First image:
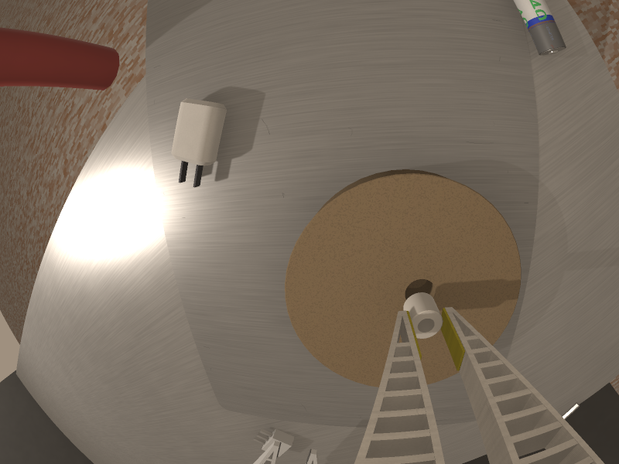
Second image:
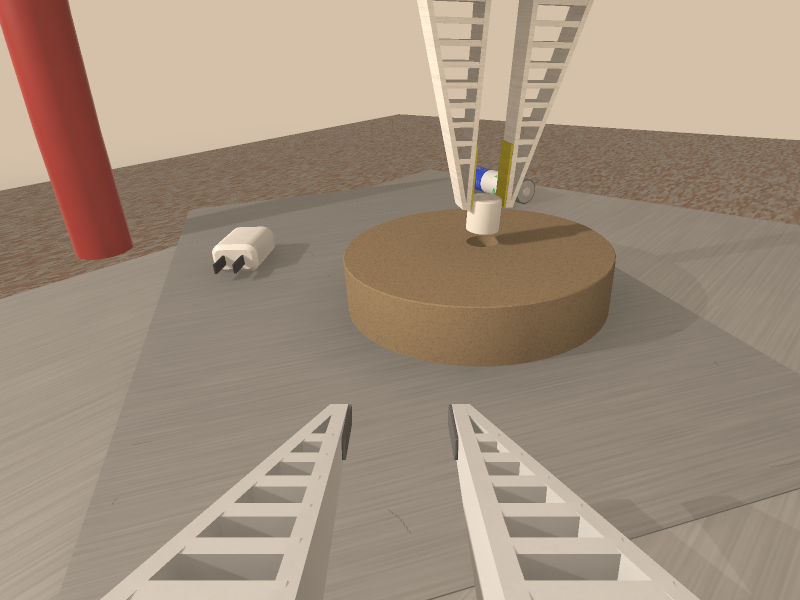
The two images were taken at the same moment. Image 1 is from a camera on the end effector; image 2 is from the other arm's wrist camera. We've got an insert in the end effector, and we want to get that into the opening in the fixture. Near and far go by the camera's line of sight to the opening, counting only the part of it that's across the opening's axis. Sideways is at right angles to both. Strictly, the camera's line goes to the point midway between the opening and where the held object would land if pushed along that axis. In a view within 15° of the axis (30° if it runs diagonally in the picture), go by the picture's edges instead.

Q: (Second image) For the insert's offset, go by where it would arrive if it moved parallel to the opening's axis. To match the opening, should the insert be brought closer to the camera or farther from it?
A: Farther

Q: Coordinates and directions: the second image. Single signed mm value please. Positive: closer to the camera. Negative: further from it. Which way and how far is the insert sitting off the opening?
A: 3.8

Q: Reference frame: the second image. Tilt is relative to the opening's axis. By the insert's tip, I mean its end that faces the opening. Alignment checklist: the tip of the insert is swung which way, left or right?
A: left

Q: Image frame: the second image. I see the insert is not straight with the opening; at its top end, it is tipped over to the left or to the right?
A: It is tipped to the right.

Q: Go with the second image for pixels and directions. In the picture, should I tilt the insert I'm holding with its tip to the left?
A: No
